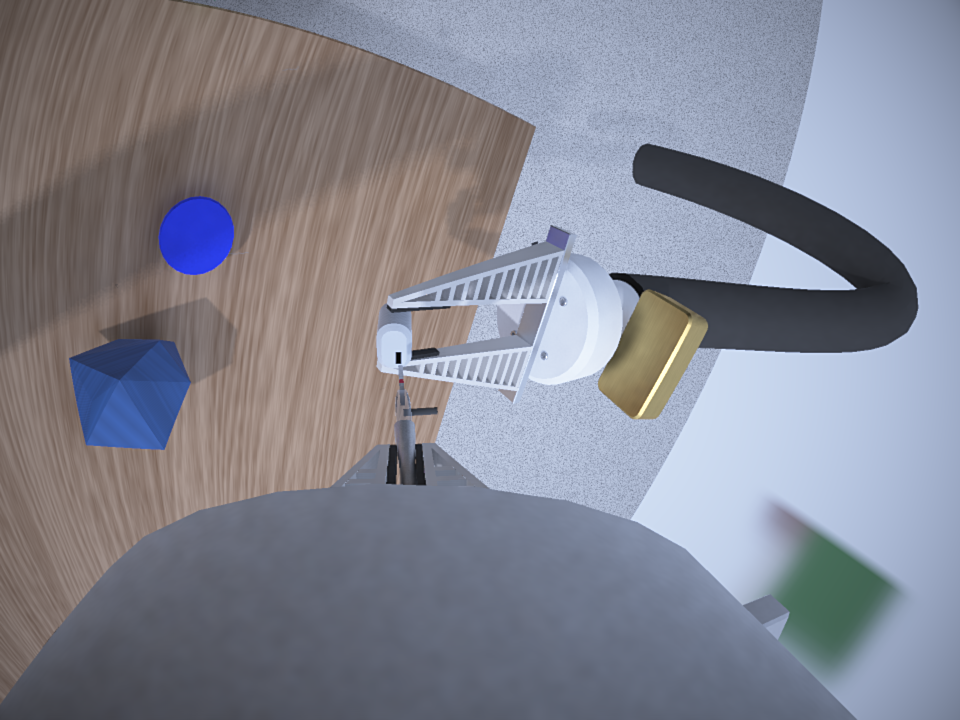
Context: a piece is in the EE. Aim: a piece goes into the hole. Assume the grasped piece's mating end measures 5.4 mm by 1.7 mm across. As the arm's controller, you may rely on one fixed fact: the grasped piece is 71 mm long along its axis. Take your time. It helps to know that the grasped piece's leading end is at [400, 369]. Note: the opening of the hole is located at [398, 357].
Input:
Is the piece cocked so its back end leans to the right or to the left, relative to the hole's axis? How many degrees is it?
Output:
2° right
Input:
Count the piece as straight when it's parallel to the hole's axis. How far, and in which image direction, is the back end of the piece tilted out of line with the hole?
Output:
2° to the right
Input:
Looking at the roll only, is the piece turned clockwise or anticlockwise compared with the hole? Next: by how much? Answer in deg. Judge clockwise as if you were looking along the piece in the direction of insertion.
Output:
2° anticlockwise
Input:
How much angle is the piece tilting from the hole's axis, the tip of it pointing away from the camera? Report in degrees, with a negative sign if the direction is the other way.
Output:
2
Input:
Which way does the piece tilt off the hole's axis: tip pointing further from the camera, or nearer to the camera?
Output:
further
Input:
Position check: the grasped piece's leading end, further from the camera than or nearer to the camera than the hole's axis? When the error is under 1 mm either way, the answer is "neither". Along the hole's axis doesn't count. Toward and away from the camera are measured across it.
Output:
nearer
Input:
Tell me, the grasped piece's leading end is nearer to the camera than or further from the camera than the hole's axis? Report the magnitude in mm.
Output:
3.9 mm nearer
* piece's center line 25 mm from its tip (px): [403, 410]
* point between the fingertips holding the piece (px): [406, 450]
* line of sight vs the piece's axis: 34°
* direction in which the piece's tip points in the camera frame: [-0.18, -0.55, 0.82]
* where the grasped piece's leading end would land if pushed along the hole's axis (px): [400, 350]
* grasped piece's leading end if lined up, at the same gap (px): [398, 376]
